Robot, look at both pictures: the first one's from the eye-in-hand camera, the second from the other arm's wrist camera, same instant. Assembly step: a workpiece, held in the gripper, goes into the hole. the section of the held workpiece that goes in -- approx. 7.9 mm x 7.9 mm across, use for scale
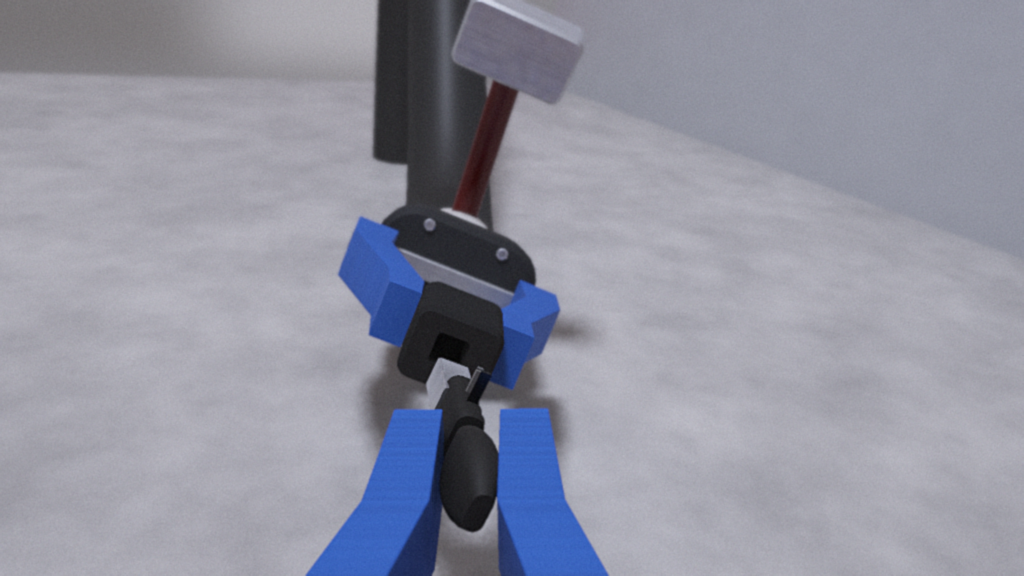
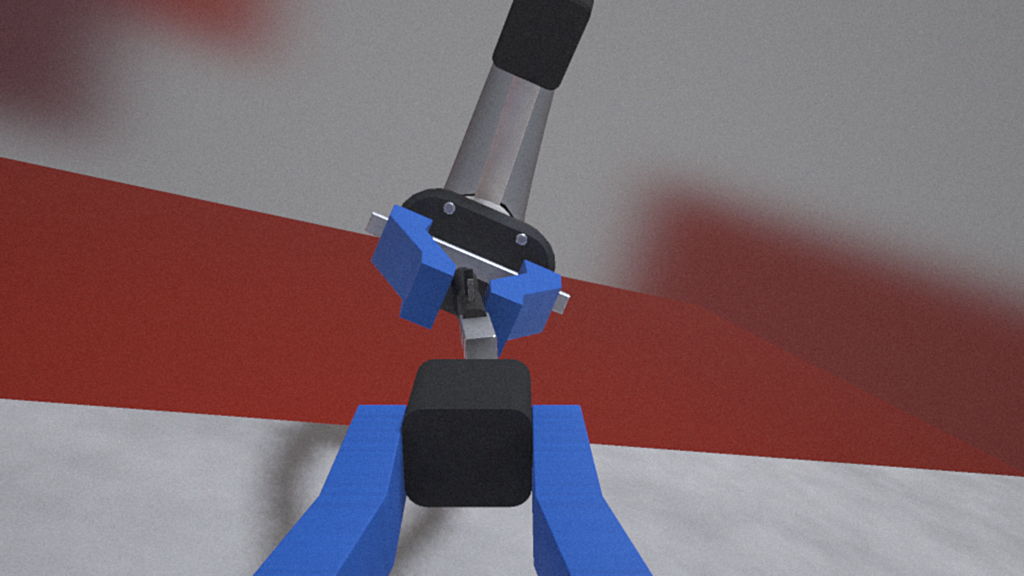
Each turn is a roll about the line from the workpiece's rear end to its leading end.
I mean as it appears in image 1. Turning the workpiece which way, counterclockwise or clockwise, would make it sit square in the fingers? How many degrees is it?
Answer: counterclockwise, 27°
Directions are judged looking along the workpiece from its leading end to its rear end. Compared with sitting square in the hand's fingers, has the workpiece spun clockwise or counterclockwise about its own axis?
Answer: counterclockwise
